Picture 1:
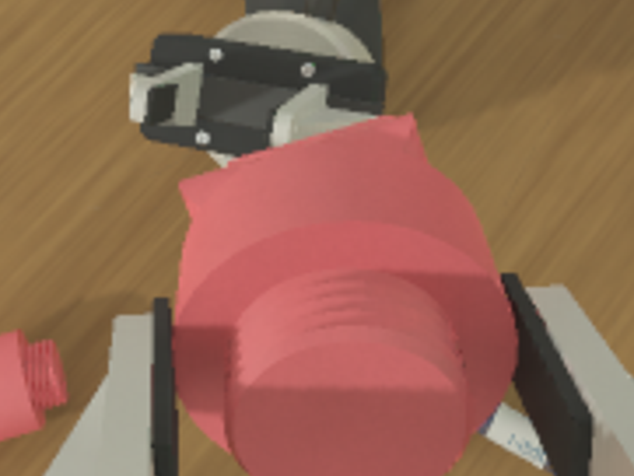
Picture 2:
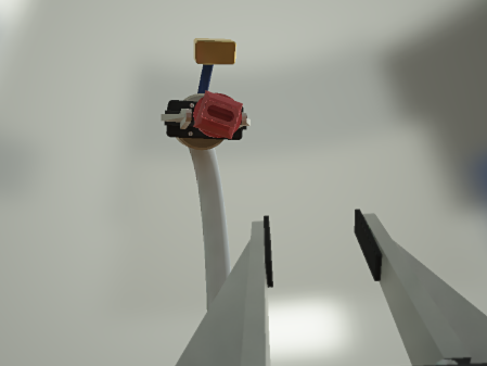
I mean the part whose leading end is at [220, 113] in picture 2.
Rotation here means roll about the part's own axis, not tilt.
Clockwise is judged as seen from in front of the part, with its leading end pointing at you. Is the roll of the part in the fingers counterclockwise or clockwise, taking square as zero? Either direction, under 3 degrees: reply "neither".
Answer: clockwise

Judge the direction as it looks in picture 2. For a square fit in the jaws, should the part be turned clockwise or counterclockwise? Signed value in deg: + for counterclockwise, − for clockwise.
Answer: 16

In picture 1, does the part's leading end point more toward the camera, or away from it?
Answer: away

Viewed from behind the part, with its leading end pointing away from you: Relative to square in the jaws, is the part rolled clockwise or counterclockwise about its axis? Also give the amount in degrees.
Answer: counterclockwise, 16 degrees

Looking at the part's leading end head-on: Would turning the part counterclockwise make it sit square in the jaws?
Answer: yes
